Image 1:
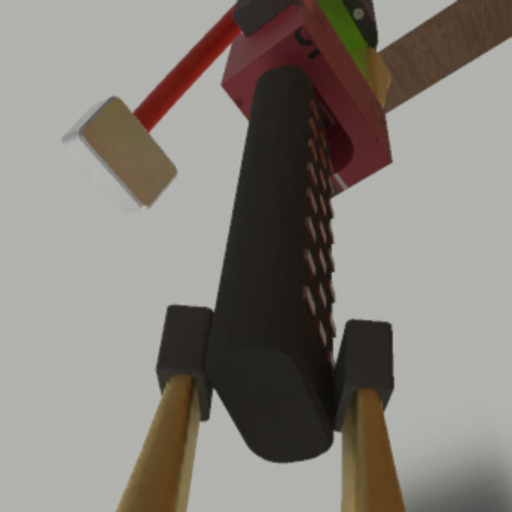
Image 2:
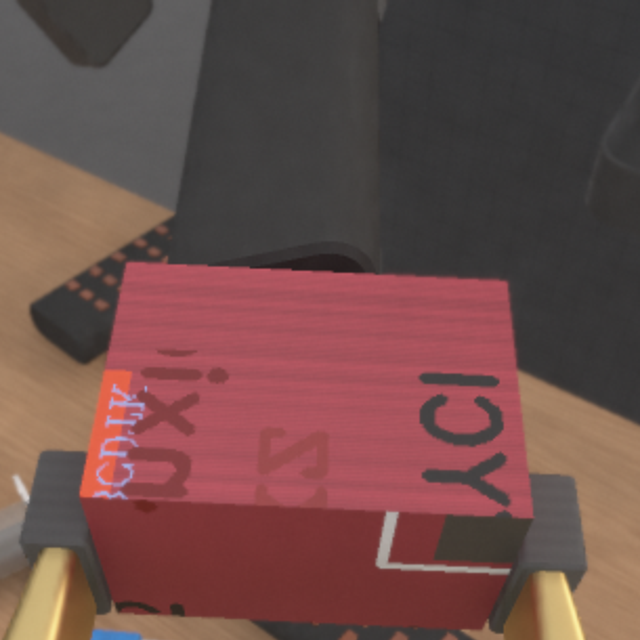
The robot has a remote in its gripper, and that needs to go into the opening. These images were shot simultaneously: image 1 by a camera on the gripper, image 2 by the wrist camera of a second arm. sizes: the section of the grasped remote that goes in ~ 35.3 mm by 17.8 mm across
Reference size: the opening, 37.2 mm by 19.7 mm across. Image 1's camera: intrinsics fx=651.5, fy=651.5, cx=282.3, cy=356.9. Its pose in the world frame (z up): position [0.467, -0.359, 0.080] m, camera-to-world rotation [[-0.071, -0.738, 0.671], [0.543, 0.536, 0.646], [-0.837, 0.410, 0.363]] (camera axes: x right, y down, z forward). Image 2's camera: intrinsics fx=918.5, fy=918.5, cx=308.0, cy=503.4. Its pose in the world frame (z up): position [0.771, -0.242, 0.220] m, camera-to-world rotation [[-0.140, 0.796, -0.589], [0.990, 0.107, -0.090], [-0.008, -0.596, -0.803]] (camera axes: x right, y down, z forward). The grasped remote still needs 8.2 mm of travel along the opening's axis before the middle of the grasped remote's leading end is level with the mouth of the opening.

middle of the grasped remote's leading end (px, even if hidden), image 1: [293, 121]
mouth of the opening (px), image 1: [308, 129]
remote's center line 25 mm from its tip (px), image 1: [290, 160]
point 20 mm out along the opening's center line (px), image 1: [307, 159]
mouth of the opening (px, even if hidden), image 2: [319, 341]
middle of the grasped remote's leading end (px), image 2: [269, 301]
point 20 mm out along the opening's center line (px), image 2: [322, 252]
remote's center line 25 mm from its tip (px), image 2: [278, 198]
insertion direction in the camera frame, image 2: [-0.04, 0.84, -0.54]
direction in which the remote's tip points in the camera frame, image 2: [-0.04, 0.84, -0.54]
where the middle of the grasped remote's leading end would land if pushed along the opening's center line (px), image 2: [266, 339]
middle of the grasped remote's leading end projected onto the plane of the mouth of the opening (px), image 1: [294, 109]
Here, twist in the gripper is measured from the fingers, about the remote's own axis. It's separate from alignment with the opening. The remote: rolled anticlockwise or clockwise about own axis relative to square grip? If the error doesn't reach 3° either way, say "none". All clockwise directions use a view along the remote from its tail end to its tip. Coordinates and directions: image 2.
anticlockwise
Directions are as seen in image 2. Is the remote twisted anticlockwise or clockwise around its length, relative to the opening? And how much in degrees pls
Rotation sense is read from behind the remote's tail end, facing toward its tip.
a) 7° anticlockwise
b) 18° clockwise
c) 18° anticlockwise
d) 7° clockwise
b
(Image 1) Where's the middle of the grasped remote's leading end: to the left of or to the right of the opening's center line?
left
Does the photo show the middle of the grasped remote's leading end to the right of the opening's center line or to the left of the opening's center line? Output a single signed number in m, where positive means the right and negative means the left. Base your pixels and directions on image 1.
-0.005
